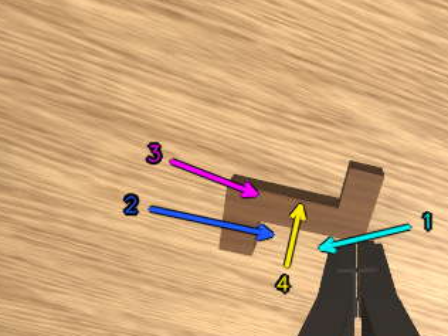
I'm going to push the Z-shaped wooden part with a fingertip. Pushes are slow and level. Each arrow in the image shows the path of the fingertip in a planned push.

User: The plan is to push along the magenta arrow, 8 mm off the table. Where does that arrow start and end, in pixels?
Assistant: From (172, 161) to (255, 193)

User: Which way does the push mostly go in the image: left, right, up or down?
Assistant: right

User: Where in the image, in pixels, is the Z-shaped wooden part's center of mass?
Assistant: (299, 209)

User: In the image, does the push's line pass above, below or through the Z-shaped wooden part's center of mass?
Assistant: Through it

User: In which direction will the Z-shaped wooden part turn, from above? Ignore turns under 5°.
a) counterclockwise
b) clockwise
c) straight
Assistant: c
